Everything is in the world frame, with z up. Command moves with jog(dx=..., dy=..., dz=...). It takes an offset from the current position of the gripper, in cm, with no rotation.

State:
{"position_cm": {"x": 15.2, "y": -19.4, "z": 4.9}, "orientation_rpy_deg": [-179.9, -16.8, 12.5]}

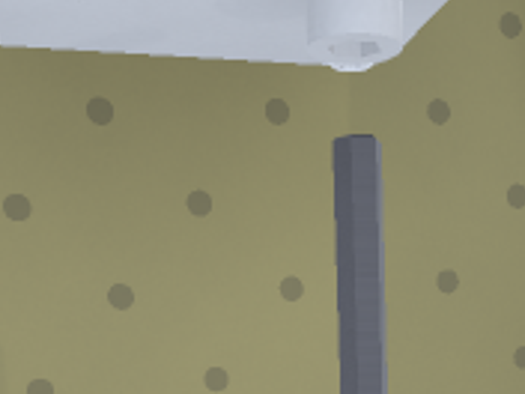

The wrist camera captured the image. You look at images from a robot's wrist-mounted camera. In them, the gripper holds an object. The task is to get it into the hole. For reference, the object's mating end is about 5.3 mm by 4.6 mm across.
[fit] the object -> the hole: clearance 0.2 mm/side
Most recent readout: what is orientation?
[-179.9, -16.8, 12.5]
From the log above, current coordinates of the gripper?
{"x": 15.2, "y": -19.4, "z": 4.9}
